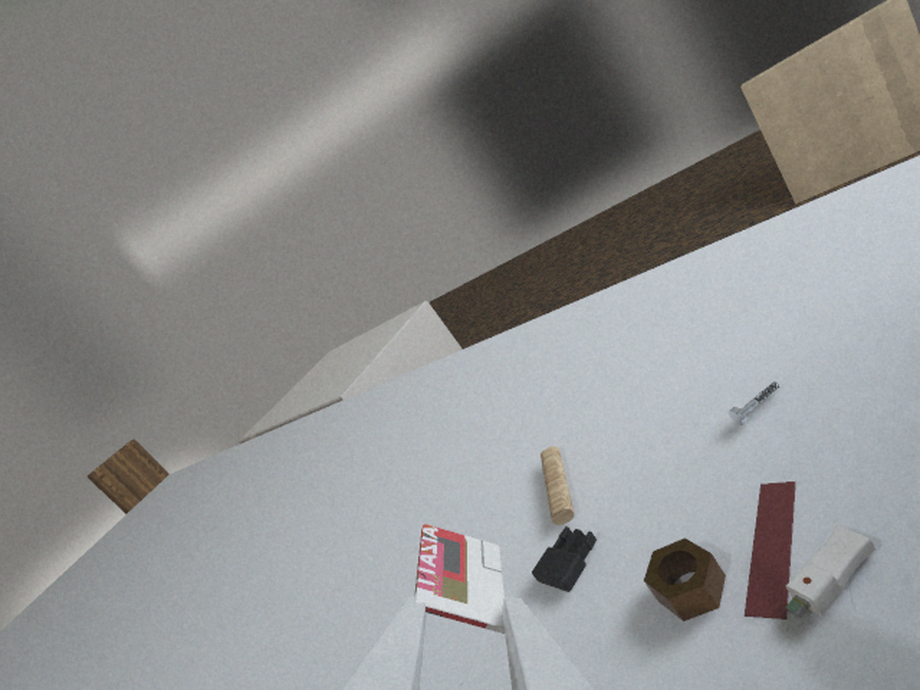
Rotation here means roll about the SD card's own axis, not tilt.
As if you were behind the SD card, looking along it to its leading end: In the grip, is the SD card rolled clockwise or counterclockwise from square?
clockwise
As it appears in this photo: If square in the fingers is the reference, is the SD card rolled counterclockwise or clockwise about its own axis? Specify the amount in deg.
18 degrees clockwise
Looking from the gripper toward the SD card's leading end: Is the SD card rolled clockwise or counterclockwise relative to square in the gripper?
clockwise
